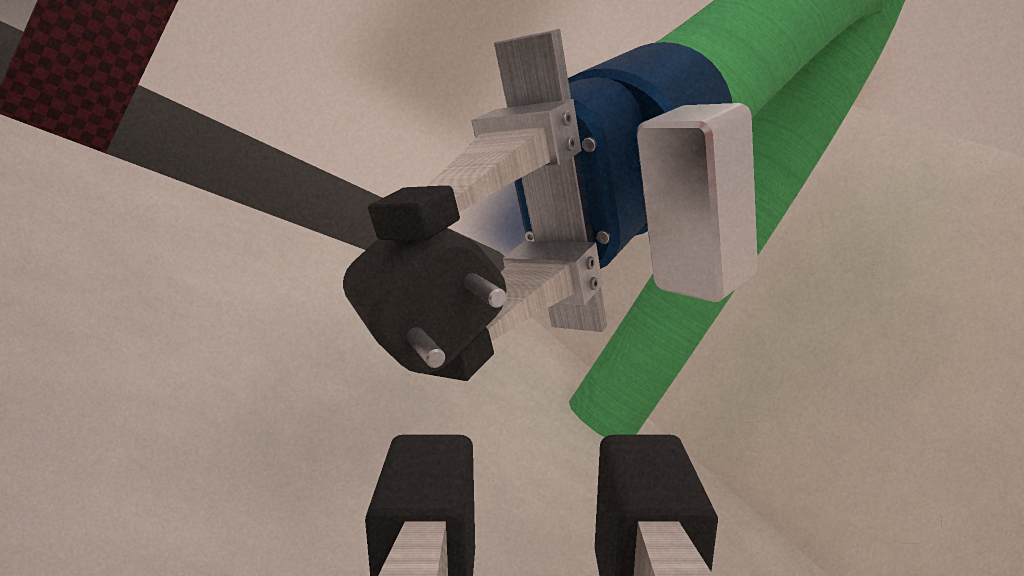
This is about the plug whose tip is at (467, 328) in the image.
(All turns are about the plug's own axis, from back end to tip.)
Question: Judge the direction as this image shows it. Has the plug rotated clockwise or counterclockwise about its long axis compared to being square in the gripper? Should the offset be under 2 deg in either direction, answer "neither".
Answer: Counterclockwise

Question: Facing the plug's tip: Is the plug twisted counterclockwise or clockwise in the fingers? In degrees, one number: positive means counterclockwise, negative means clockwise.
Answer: 24

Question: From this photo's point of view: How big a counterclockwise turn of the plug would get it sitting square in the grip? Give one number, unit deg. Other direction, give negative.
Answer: -24
